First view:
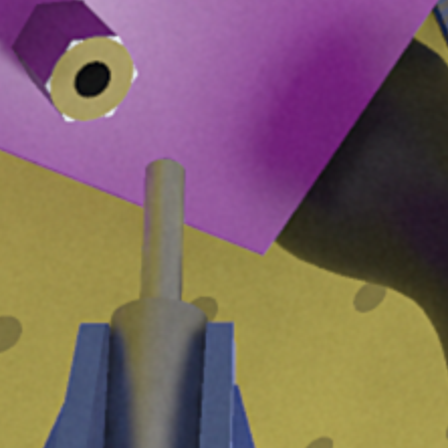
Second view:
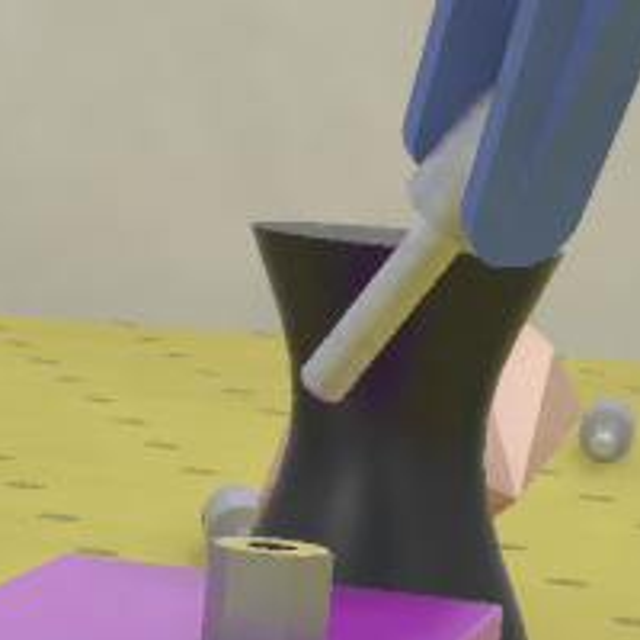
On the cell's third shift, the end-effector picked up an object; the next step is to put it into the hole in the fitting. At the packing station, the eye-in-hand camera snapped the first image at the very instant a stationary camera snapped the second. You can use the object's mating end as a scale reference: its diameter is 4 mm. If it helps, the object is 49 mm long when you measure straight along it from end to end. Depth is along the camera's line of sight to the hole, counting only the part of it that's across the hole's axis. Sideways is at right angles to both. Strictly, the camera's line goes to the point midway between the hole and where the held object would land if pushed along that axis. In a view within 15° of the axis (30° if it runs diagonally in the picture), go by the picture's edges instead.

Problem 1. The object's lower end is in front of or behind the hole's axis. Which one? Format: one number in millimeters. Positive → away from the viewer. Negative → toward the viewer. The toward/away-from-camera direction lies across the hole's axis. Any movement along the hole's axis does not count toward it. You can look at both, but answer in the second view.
3.4

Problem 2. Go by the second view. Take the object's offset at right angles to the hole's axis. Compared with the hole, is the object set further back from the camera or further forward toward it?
Further back

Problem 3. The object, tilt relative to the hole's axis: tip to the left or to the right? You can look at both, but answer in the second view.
Left

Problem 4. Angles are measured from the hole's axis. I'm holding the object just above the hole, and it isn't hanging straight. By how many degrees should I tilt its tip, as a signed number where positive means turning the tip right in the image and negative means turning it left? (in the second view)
31.0°

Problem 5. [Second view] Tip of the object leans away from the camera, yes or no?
Yes

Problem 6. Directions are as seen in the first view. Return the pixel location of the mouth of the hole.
[92, 79]

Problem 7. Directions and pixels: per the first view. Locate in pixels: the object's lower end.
[165, 166]

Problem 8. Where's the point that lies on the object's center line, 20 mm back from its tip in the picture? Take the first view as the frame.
[159, 341]

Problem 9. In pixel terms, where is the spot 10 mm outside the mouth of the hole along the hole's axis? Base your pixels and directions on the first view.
[135, 126]

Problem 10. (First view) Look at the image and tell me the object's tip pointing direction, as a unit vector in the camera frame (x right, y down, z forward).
[0.00, -0.88, 0.47]

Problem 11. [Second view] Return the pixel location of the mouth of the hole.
[271, 546]

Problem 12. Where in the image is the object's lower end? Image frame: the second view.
[316, 390]

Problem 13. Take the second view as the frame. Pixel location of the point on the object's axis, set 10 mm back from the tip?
[390, 297]

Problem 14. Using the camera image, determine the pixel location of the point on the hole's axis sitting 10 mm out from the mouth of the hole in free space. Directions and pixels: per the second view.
[283, 423]

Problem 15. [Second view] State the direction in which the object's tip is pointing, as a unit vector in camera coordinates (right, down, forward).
[-0.57, 0.70, 0.43]

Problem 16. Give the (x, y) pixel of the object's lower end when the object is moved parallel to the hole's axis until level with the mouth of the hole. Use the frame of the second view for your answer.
[301, 544]

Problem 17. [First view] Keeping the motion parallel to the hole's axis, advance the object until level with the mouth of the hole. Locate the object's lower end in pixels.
[110, 106]

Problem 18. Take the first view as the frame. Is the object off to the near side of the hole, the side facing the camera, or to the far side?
far

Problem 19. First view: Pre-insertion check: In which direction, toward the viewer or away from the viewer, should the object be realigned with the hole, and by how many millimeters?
Toward the viewer, 4.1 mm
